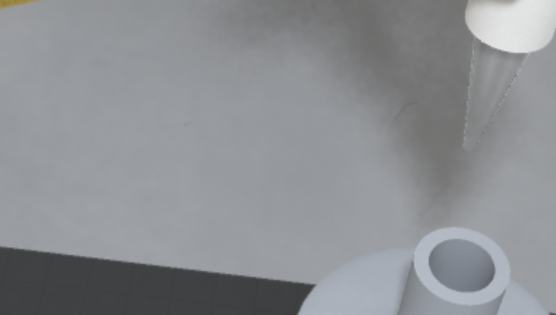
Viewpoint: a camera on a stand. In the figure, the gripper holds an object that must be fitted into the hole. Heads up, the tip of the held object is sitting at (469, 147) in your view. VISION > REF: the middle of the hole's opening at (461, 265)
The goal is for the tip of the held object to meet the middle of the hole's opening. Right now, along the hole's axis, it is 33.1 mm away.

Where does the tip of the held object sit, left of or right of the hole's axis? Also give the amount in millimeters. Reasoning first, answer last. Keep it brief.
Lower end at (469, 147), hole at (461, 265)
Gap along the axis ≈ 33.1 mm
Pushed straight in, it lands at (439, 248)
Its miss has a component of 26.4 px left
Scale that way ≈ 4.57 px/mm
Offset = 26.4 / 4.57 = 5.8 mm
Answer: left, 5.8 mm
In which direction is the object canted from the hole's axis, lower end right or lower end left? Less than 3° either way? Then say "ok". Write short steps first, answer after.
Lower end at (469, 147)
30 mm back along its center line: (505, 33)
If it were straight, that would be at (501, 36)
The difference has a component of 3.1 px right
At about 5.45 px/mm, that's 3.1 / 5.45 = 0.6 mm
Its upper end leans asin(0.6 / 30) = 1° that way, so its lower end points left
Answer: ok
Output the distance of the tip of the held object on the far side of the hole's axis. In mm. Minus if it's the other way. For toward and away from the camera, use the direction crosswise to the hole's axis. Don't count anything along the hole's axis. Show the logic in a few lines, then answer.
Lower end at (469, 147), hole at (461, 265)
Gap along the axis ≈ 33.1 mm
Pushed straight in, it lands at (439, 248)
Its miss has a component of 9.7 px away from the camera
Scale that way ≈ 3.47 px/mm
Offset = 9.7 / 3.47 = 2.8 mm
Answer: 2.8
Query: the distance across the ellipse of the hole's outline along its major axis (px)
68 px
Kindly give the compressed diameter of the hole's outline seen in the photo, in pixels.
51 px
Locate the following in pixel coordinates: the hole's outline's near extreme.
(454, 290)
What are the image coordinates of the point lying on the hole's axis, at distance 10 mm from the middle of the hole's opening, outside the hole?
(470, 236)
